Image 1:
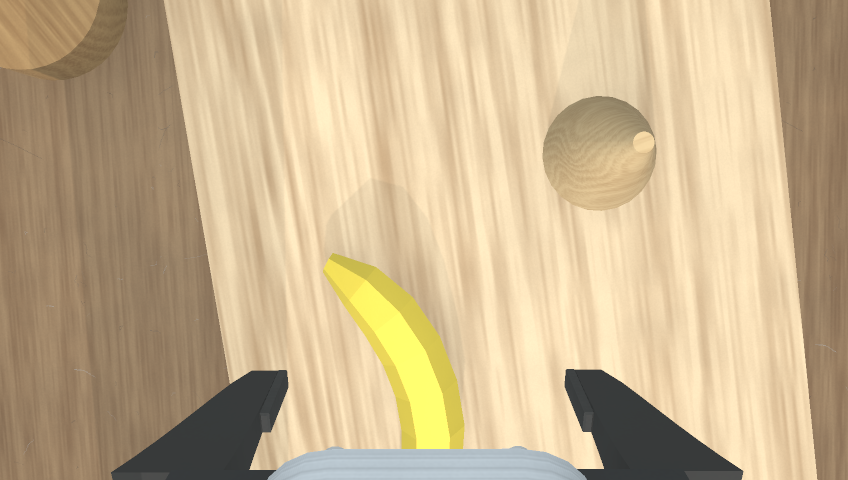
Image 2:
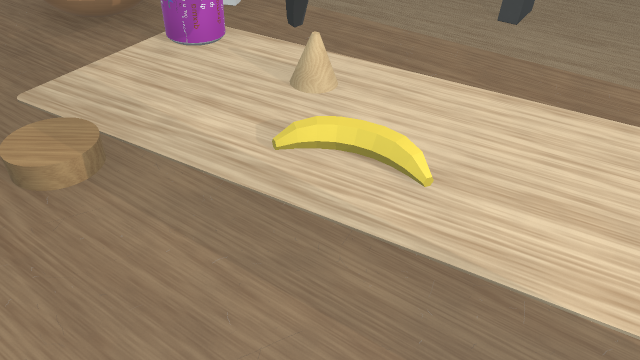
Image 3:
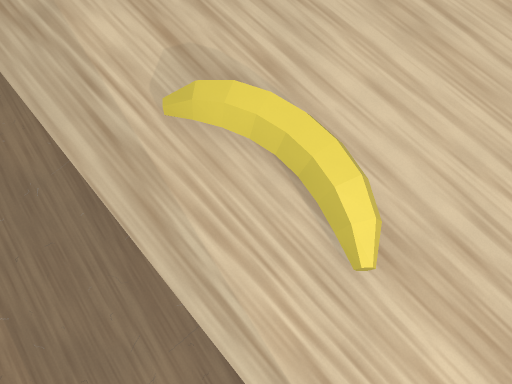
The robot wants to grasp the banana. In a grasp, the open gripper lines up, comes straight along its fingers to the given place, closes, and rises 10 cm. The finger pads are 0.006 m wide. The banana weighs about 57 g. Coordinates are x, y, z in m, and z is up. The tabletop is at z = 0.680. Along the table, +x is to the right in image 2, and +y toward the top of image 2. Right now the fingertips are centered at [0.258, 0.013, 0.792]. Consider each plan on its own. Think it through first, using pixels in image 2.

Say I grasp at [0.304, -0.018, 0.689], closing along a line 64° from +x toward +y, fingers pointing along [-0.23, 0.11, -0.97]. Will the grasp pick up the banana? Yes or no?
Open fingertips: [361, 170] and [393, 126]
Their height above the table: 0.009 m
Way in: clear.
The fingers overlap it by 0.017 m from their tips.
Width at the pads: 0.029 m
Once gripped, the pads press on it about 5° from head-on.
Weight: about 57 g
Center of mass: [356, 141]
The pads can hold that.
Answer: Yes

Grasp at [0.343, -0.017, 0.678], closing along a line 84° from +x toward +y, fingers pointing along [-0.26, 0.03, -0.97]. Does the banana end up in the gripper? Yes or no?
Open fingertips: [426, 185] and [419, 134]
Their height above the table: -0.002 m
Way in: a finger hits the banana at [429, 173].
Answer: No

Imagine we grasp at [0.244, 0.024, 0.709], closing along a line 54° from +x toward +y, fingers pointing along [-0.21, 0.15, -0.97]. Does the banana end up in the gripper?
Open fingertips: [282, 116] and [334, 84]
Their height above the table: 0.029 m
Way in: clear.
Between the pads: nothing. They close 0.015 m short of it.
Answer: No

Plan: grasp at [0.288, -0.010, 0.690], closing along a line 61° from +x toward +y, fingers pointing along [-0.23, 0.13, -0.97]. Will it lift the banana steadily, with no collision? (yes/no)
Open fingertips: [339, 161] and [377, 120]
Their height above the table: 0.010 m
Way in: clear.
The fingers overlap it by 0.016 m from their tips.
Width at the pads: 0.029 m
Once gripped, the pads press on it about 10° from head-on.
Weight: about 57 g
Center of mass: [356, 141]
The pads can hold that.
Answer: yes

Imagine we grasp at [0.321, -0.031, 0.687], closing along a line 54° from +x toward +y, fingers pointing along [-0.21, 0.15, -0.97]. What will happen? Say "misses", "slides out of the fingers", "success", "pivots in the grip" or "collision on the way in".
Open fingertips: [377, 180] and [421, 138]
Their height above the table: 0.007 m
Way in: clear.
The fingers overlap it by 0.016 m from their tips.
Width at the pads: 0.027 m
Once gripped, the pads press on it about 10° from head-on.
Weight: about 57 g
Center of mass: [356, 141]
The pads can hold that.
Answer: success
